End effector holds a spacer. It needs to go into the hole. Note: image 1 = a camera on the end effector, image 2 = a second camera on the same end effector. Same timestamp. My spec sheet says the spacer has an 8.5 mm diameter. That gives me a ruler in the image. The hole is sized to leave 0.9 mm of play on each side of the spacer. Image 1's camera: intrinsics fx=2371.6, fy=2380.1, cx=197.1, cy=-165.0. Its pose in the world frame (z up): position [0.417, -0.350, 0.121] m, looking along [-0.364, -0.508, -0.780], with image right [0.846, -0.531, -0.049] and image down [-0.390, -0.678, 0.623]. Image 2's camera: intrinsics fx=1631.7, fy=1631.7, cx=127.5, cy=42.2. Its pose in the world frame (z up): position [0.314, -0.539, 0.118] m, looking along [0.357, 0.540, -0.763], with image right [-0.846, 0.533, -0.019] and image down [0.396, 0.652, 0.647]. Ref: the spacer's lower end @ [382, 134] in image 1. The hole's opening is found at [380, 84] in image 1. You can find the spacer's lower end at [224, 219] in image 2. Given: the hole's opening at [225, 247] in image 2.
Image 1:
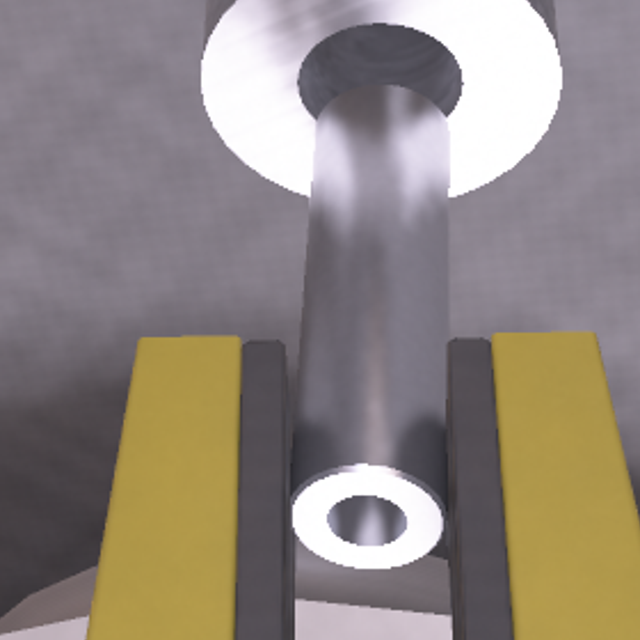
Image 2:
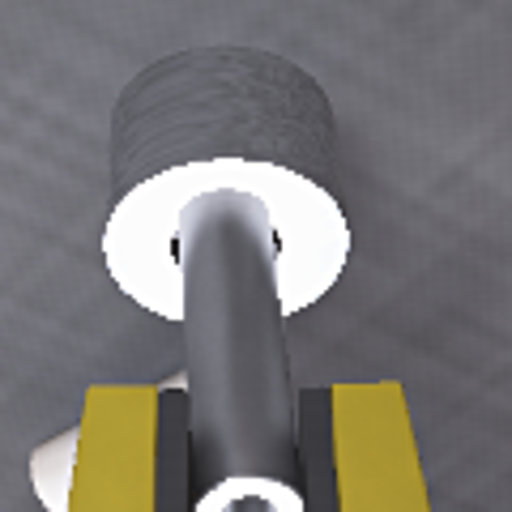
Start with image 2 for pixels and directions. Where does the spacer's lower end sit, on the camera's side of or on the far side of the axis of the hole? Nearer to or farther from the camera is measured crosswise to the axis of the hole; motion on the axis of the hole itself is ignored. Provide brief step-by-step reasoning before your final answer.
Image 2: tip at [224, 219], hole at [225, 247]
Image 1: tip at [382, 134], hole at [380, 84]
Let g be the gap along the axis, d the offset away from image 2's camera, and s the offset to the right in image 2
s ≈ -0.1 mm
In image 2 it looks -2.4 mm out along the axis: 0.74 g + 0.68 d = -2.4
In image 1 it looks 3.2 mm out along the axis: 0.7 g - 0.71 d = 3.2
Solving: g = 0.5 mm, d = -4.0 mm
Answer: Camera's side

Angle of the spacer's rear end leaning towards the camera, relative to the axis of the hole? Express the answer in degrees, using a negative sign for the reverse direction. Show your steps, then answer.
If it were straight, the spacer would be seen about 47° from end-on
It's seen about 49° from end-on
Its rear end leans 49 - 47 = 2° away from the camera, so its tip points towards the camera
Answer: -2

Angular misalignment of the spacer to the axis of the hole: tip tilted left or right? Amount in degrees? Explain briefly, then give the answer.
Tip at [224, 219]
20 mm back along its center line: [240, 406]
If it were straight, that would be at [230, 400]
The difference has a component of 9.6 px right
At about 12.39 px/mm, that's 9.6 / 12.39 = 0.8 mm
Its rear end leans asin(0.8 / 20) = 2° that way, so its tip points left
Answer: 2° left

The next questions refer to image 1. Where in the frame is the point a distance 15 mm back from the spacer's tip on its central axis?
[375, 314]

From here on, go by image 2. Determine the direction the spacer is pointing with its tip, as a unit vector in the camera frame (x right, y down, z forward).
[-0.02, -0.68, 0.74]

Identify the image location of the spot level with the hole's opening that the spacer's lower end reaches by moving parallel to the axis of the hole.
[223, 216]

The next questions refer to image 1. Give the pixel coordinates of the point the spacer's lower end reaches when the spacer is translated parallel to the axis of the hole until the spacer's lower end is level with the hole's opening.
[382, 130]

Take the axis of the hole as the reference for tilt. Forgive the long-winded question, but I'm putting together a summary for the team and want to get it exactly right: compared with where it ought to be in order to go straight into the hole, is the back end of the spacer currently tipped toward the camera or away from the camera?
Toward
